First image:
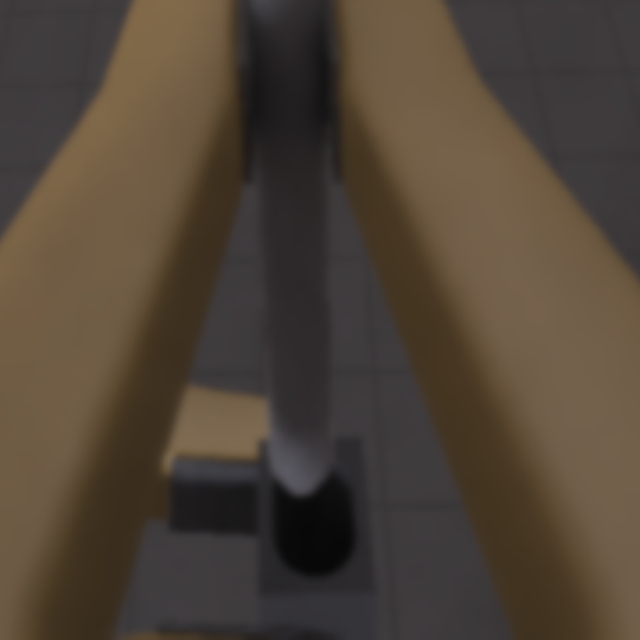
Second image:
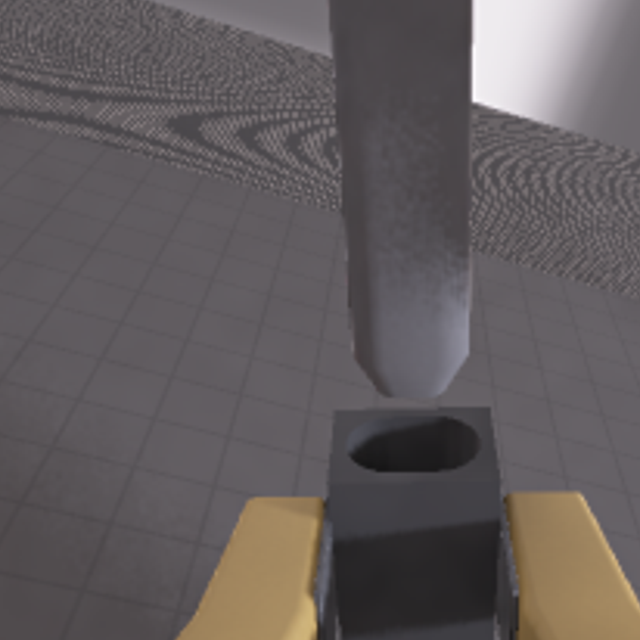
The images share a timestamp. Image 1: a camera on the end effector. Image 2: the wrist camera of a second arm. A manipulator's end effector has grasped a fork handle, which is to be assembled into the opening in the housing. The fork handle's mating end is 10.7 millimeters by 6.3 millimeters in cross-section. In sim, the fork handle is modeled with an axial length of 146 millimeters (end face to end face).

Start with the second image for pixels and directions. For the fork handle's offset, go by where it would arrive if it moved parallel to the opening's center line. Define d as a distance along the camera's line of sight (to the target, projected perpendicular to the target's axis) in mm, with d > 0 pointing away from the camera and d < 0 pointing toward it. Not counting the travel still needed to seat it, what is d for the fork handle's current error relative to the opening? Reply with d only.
-1.1

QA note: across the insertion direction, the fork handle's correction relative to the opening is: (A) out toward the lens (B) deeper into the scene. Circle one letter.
B

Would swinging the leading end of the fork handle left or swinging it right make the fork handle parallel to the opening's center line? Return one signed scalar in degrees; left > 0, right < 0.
0
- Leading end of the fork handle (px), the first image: (300, 463)
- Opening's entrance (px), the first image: (313, 510)
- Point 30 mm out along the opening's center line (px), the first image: (305, 304)
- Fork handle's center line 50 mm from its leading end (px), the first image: (288, 67)
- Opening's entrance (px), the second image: (412, 443)
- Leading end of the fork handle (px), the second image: (411, 386)
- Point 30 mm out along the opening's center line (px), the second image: (406, 149)
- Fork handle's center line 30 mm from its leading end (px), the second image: (402, 57)
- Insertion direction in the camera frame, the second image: [0.03, 0.85, 0.52]
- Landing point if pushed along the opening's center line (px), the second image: (413, 450)
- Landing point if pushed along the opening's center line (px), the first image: (302, 510)

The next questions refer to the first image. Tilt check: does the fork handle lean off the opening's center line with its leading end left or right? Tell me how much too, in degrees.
0°
